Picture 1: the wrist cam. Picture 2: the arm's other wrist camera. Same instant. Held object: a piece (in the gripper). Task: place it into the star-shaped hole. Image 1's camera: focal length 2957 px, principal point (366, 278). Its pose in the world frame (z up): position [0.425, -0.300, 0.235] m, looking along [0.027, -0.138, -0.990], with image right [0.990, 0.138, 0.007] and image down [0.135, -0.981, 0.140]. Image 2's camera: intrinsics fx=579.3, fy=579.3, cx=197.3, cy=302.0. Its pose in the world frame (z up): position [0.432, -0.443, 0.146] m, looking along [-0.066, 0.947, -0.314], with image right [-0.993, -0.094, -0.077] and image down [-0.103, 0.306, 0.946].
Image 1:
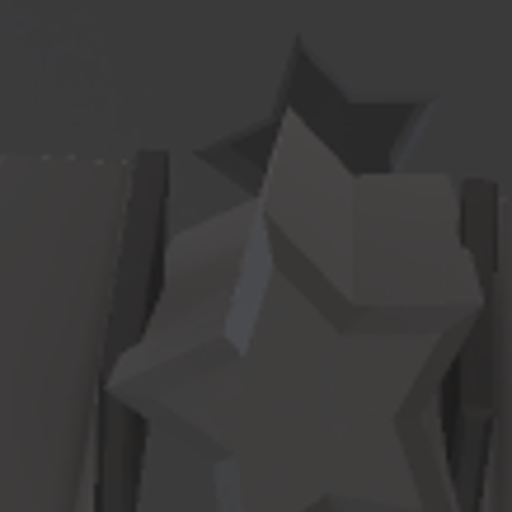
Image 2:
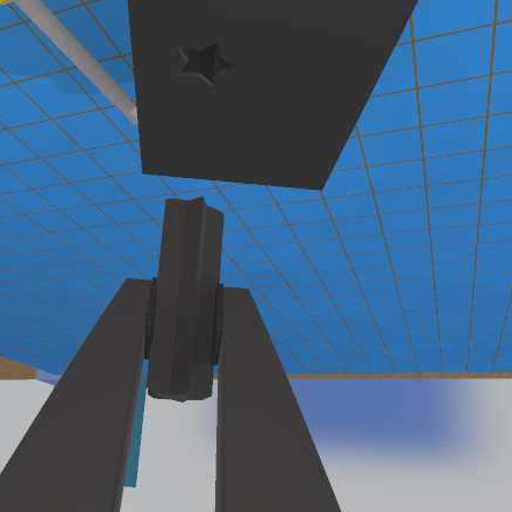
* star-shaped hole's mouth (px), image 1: (326, 165)
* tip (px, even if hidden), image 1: (321, 246)
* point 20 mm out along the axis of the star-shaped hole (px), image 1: (325, 199)
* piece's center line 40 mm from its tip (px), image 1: (310, 386)
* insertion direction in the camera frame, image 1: [-0.01, -0.14, 0.99]
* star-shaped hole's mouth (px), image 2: (204, 64)
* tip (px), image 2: (192, 206)
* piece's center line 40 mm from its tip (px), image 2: (177, 373)
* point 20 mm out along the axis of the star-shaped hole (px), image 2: (198, 130)
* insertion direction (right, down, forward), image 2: [0.08, -0.95, 0.31]
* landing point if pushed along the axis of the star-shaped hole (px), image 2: (205, 64)
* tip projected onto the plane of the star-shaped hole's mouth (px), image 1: (325, 165)

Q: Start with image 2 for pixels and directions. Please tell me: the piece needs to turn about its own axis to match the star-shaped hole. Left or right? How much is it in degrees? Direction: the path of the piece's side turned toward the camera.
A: 0°

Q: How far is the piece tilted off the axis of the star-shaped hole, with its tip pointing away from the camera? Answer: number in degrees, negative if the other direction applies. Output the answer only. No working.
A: 0
